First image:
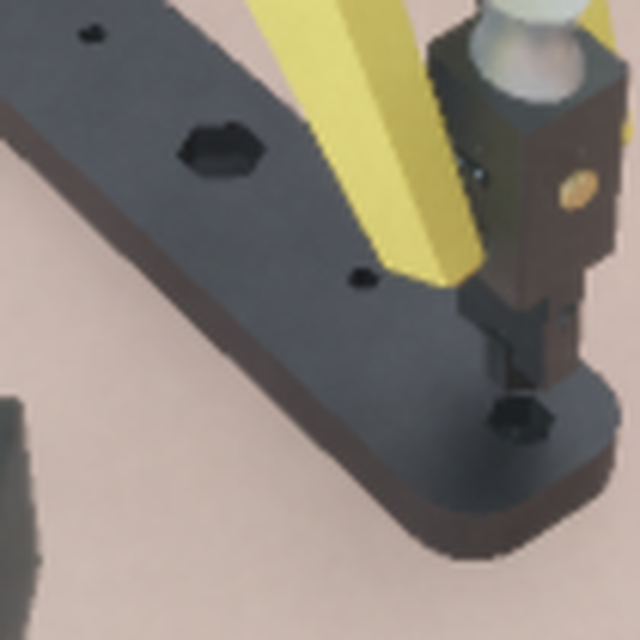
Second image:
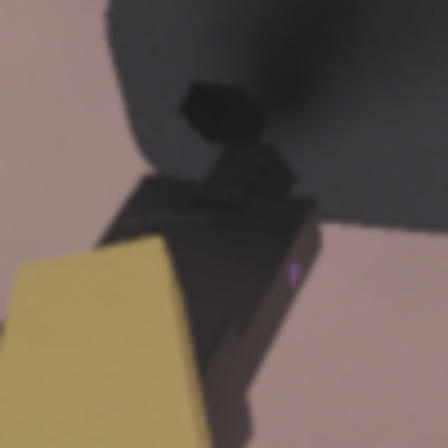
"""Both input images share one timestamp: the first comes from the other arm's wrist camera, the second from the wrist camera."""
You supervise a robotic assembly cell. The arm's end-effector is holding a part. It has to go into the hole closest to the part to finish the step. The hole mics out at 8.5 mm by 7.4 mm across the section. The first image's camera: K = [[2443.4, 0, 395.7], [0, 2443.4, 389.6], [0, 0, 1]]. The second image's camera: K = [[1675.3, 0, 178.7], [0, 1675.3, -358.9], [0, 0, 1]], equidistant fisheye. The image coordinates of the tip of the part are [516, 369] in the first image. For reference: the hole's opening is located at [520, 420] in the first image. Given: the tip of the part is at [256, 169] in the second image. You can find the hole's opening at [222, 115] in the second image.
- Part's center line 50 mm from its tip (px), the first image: [527, 62]
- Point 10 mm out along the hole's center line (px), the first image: [526, 362]
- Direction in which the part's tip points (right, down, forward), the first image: [0.02, 0.60, 0.80]
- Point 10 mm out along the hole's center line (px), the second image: [182, 194]
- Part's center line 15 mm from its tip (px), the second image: [187, 285]
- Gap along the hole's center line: 4 mm
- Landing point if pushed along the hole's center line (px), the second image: [269, 140]
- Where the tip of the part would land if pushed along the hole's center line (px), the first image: [514, 390]
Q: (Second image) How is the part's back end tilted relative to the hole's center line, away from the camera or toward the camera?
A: Toward
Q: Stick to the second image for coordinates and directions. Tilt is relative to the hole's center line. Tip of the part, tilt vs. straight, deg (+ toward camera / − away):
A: -3°
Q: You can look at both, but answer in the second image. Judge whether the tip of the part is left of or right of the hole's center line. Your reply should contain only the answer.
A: Right
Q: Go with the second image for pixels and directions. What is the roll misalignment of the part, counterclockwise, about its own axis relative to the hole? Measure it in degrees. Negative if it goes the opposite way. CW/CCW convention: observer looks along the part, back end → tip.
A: -1
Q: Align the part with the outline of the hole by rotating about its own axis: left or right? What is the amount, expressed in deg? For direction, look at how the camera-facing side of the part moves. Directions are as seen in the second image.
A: Left, 1°
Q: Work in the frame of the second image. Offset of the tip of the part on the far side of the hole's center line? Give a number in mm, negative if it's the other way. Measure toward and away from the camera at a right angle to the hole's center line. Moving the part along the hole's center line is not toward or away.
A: 0
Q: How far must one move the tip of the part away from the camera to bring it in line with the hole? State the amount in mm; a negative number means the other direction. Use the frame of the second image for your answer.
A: 0
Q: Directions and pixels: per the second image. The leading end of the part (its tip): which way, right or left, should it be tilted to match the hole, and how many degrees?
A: Left, 4°
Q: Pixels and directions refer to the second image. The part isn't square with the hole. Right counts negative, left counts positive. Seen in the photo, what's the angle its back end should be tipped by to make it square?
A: -4°
